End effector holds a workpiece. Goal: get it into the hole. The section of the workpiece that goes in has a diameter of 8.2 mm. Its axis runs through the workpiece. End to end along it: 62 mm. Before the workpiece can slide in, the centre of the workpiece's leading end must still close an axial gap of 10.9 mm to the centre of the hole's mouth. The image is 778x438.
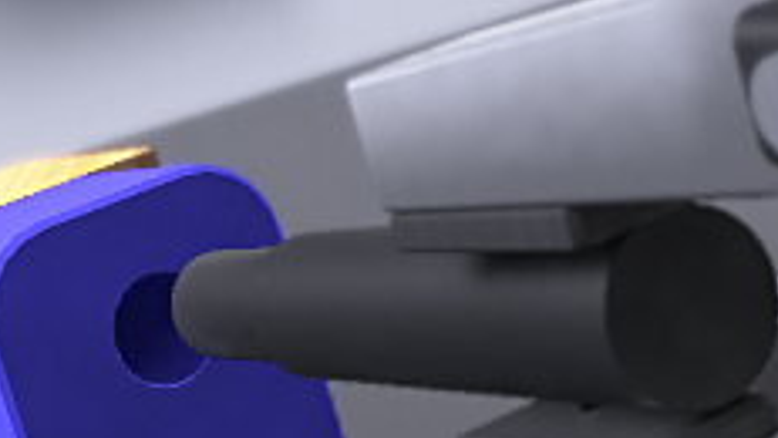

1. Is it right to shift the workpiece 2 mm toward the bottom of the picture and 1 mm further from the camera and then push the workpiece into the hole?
No. Tilt the workpiece's rear end 7 degrees further from the camera, pivoting on its tip. Then make that move, and guide it straight in.
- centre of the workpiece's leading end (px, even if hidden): (219, 304)
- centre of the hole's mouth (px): (165, 329)
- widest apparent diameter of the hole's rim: 113 px
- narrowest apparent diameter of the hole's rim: 99 px
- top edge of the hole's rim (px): (166, 272)
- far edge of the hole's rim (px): (214, 330)
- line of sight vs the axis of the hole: 28 degrees
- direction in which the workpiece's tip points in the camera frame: [-0.36, -0.01, 0.93]
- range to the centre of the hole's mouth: 19.0 cm
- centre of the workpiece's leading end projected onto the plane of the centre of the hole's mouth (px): (151, 303)
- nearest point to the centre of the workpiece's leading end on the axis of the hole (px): (233, 331)
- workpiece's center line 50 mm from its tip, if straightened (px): (654, 310)
